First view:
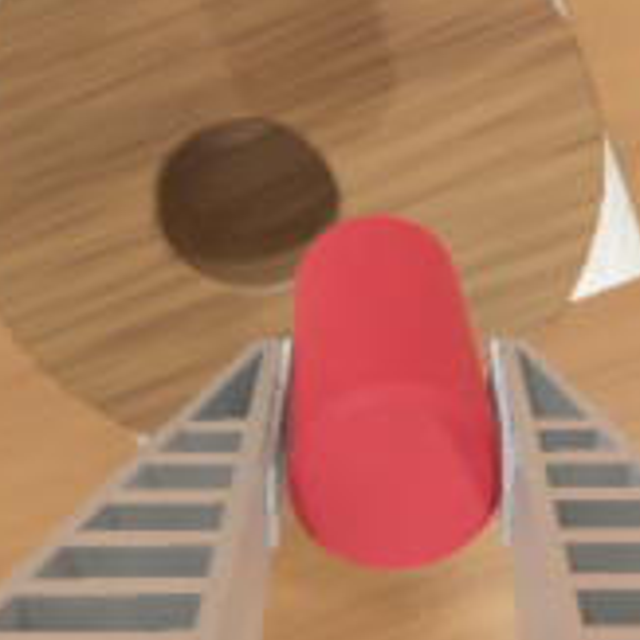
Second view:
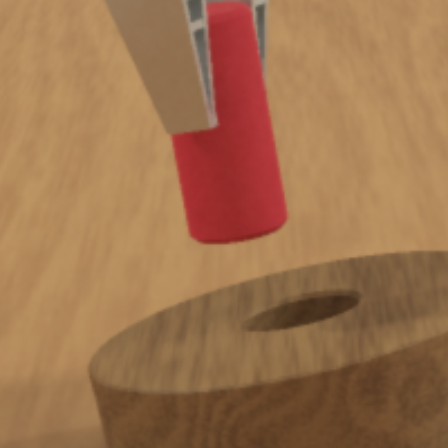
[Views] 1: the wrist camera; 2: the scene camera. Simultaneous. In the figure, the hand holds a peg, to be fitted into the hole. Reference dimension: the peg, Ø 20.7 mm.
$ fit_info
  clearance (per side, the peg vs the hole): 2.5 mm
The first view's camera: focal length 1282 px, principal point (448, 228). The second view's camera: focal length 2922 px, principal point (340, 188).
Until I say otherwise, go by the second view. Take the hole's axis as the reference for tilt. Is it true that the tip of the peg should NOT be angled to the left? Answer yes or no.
yes
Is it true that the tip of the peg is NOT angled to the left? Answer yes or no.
no
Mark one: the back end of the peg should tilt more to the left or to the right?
left
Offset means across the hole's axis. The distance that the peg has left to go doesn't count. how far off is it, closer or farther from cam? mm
closer, 14.8 mm
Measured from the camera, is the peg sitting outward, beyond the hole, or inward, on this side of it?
Inward
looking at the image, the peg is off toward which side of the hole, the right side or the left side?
the left side
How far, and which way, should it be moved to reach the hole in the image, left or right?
8.5 mm right
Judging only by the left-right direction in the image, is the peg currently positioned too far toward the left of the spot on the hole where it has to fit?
Yes
